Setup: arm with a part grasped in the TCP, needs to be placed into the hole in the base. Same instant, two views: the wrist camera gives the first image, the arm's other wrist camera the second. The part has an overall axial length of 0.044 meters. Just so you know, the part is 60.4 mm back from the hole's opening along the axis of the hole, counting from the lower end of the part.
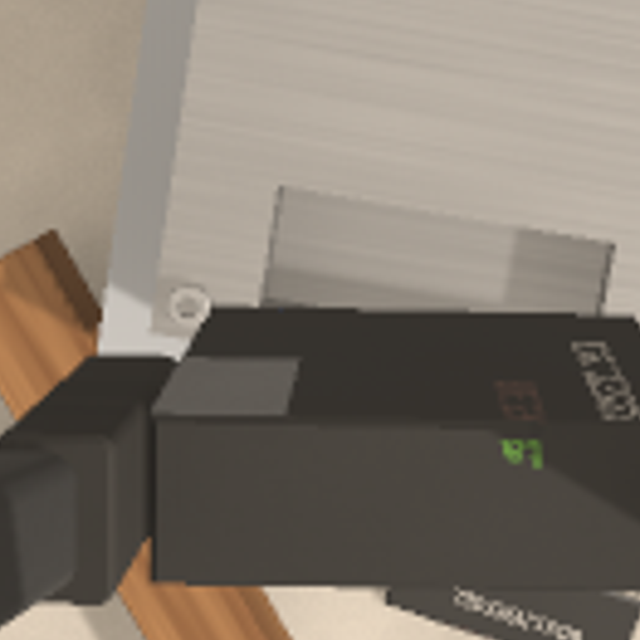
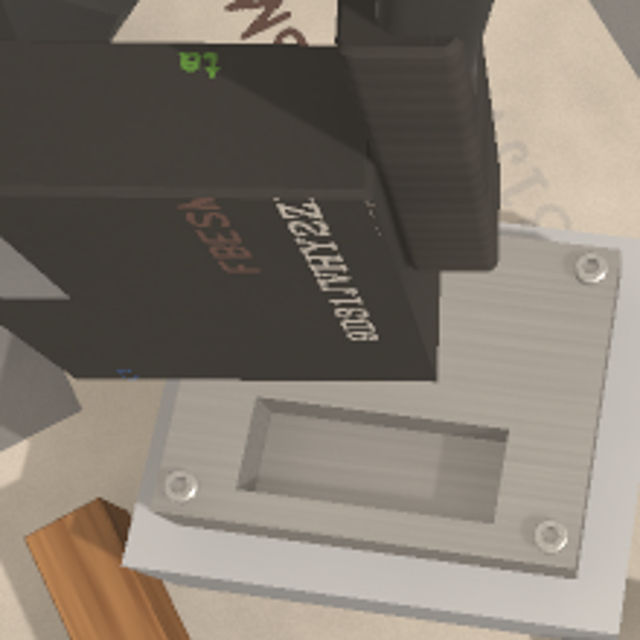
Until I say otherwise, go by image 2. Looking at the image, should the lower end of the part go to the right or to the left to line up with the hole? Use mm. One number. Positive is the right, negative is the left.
0

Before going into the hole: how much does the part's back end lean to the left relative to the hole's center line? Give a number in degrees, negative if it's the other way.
-2.6

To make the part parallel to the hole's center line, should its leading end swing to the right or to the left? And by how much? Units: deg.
Right, 2.6°

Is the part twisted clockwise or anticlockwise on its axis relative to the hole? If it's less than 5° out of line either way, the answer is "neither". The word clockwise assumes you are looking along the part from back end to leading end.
Anticlockwise

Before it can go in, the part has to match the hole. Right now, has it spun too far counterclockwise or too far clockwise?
counterclockwise
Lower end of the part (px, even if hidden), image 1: (421, 374)
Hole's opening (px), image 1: (436, 276)
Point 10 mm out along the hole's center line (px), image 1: (434, 289)
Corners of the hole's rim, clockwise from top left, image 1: (278, 184), (615, 243), (592, 367), (258, 309)
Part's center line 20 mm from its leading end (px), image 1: (423, 425)
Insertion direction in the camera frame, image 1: [0.01, -0.16, 0.99]
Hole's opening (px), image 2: (372, 459)
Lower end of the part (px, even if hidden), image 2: (262, 328)
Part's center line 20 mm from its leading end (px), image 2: (206, 253)
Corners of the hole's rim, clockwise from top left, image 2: (256, 396), (509, 429), (493, 524), (235, 489)
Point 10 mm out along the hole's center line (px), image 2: (359, 443)
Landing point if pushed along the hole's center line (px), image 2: (372, 459)
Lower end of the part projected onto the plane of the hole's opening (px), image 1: (435, 276)
